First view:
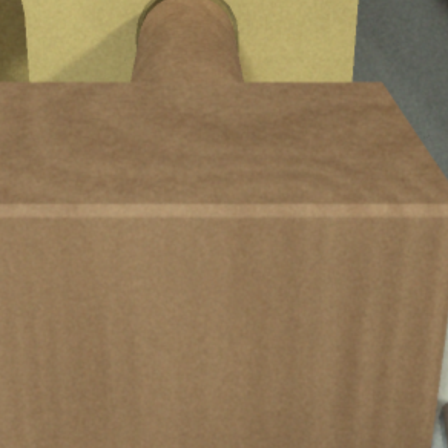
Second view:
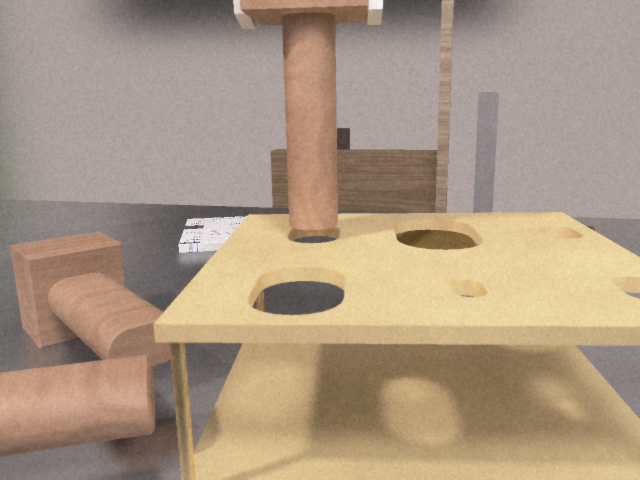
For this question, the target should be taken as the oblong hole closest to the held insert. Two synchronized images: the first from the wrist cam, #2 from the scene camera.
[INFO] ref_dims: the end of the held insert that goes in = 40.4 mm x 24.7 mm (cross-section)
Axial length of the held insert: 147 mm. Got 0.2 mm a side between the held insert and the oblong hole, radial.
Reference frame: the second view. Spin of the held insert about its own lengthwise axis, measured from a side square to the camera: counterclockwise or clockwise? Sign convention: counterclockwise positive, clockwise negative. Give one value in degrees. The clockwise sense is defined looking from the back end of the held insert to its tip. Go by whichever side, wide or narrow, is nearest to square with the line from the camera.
-4.1
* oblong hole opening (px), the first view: (187, 65)
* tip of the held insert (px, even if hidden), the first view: (187, 71)
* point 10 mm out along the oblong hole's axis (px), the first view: (187, 76)
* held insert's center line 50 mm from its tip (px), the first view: (187, 137)
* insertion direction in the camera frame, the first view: [0.00, -0.40, 0.92]
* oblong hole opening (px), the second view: (314, 233)
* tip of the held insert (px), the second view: (314, 223)
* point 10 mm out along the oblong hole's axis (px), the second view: (314, 214)
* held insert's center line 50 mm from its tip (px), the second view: (311, 127)
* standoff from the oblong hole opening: 5.2 mm
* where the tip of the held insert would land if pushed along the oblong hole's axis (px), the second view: (314, 233)
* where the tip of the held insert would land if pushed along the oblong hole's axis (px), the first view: (187, 65)
